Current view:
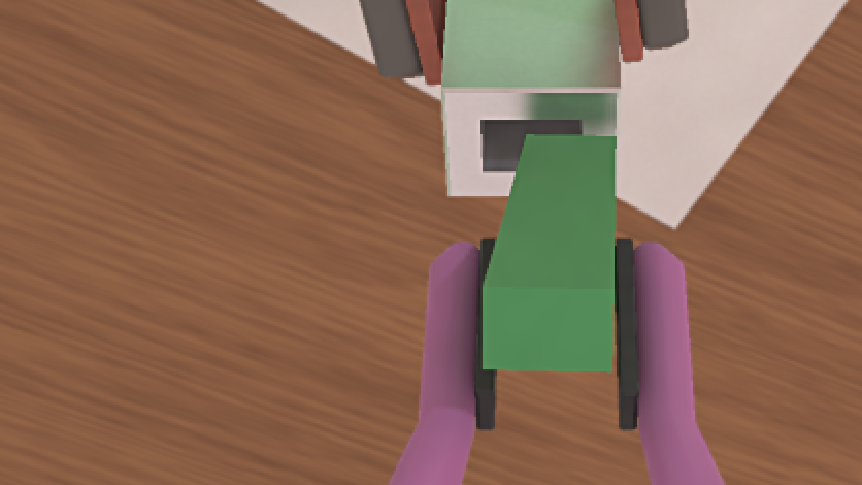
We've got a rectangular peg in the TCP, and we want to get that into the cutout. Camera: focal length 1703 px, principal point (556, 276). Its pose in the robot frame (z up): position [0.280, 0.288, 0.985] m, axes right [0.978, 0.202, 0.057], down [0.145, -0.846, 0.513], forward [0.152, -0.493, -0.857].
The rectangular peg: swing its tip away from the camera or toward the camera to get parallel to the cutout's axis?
Toward
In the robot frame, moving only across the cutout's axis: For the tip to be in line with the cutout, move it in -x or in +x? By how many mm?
4.0 mm -x
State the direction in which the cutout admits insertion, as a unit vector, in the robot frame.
[0.00, 0.27, -0.96]
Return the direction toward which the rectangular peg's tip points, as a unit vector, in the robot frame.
[0.14, -0.24, -0.96]
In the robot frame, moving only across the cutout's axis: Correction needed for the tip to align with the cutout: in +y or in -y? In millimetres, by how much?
0.9 mm -y
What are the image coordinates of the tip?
(571, 164)
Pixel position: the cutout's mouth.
(531, 146)
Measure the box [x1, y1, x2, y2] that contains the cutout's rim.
[480, 119, 582, 172]
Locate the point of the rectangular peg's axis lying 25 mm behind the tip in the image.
(563, 220)
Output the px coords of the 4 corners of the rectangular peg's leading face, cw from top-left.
(526, 134), (616, 136), (615, 194), (526, 192)
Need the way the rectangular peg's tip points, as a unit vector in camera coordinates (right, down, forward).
[0.04, -0.26, 0.96]
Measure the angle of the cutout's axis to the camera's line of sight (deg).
42
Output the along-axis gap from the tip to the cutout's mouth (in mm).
2.9
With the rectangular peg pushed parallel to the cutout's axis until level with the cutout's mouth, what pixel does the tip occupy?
(570, 145)
